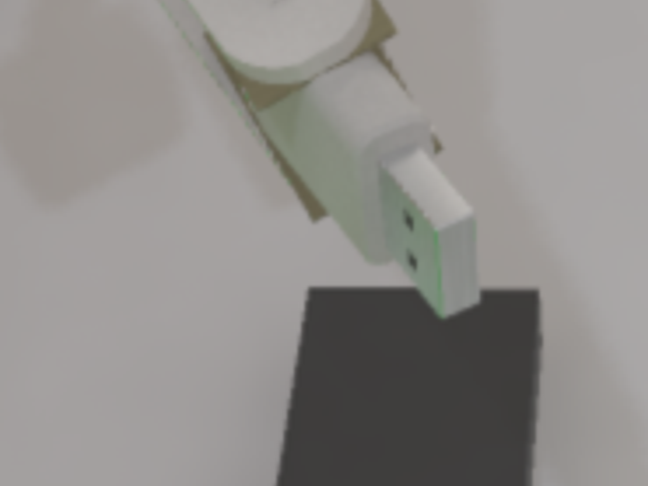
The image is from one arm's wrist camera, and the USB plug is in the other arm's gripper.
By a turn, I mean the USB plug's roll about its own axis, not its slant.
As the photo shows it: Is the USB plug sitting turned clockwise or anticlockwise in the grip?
clockwise

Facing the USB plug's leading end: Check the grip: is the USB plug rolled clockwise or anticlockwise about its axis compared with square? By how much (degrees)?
clockwise, 15 deg
